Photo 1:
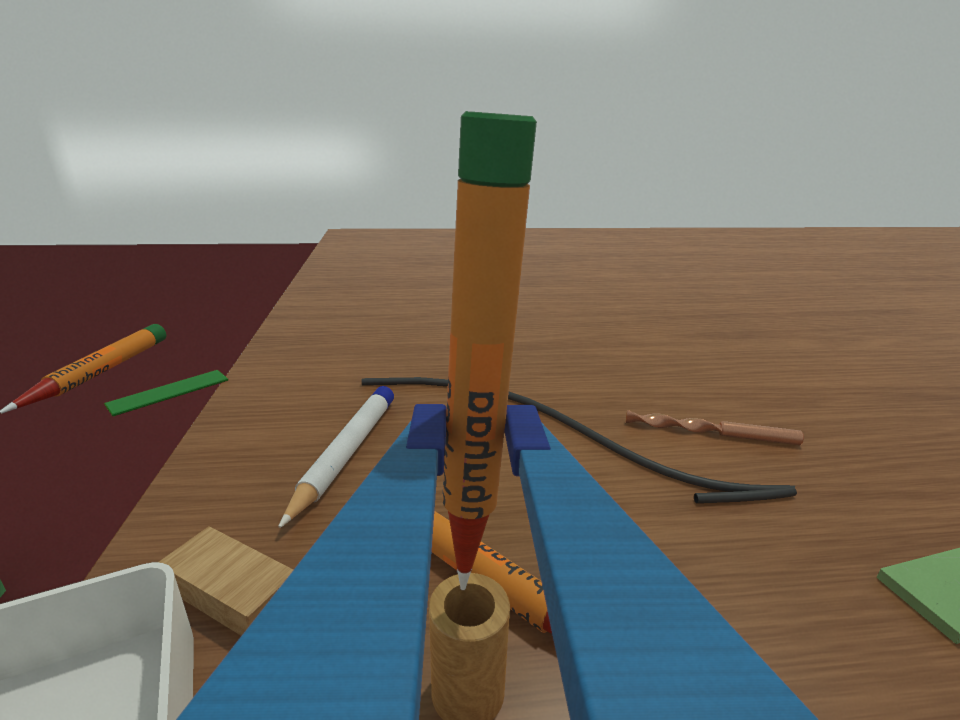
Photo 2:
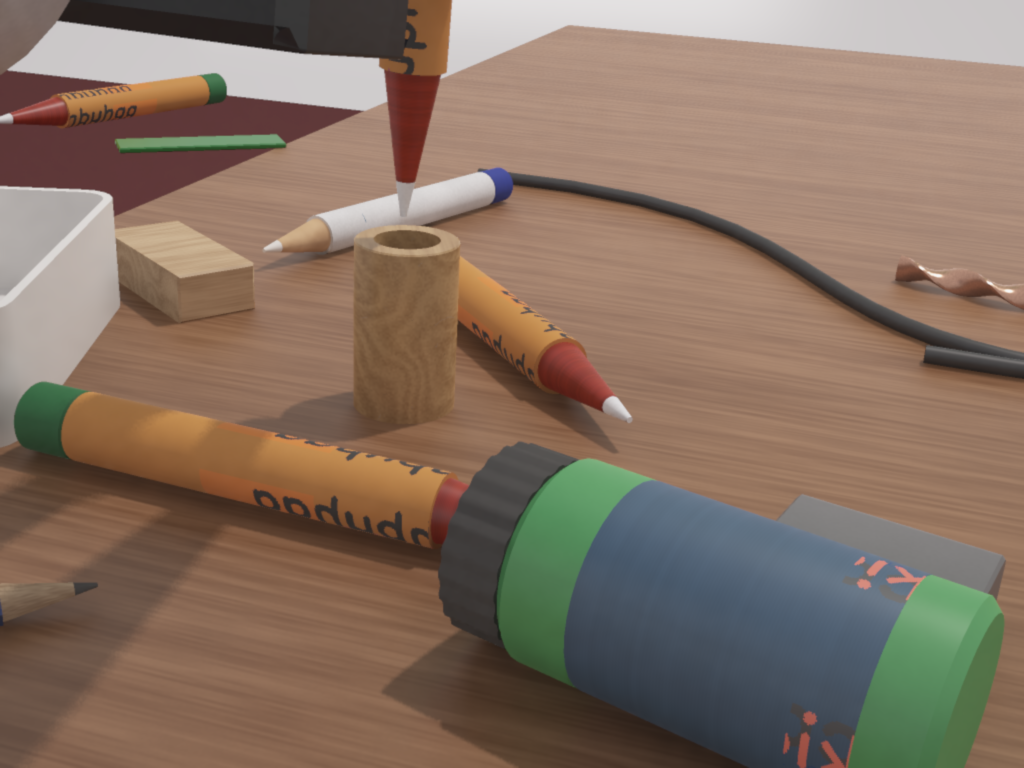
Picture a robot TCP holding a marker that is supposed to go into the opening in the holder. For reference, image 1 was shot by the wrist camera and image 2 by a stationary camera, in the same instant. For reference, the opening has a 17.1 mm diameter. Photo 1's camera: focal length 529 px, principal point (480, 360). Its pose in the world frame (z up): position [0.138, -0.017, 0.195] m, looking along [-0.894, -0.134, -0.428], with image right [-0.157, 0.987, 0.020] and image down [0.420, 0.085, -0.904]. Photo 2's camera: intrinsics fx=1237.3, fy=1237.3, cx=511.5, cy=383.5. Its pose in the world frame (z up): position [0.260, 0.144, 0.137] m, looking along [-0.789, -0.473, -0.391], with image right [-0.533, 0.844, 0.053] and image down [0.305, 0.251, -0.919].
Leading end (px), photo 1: (462, 587)
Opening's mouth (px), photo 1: (469, 604)
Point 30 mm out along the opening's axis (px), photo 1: (470, 535)
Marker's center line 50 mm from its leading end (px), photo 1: (472, 465)
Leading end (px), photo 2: (403, 216)
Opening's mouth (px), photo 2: (407, 239)
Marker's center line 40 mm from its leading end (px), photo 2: (413, 56)
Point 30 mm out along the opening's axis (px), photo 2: (409, 121)
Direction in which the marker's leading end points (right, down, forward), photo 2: [-0.10, 0.91, 0.41]
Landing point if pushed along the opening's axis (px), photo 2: (402, 236)
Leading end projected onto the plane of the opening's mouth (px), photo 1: (462, 599)
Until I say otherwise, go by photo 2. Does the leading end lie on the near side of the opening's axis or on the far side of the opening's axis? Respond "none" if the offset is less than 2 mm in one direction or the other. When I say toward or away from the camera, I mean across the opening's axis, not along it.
Far side
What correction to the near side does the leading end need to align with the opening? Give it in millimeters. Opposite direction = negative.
3
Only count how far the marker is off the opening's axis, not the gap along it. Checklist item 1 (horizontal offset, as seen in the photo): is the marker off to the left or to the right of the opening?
Left
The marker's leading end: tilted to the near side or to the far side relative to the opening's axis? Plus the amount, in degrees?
Far side, 1°
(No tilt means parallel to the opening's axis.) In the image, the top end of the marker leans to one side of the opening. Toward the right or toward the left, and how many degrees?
Toward the right, 2°
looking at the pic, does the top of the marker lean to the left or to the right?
right
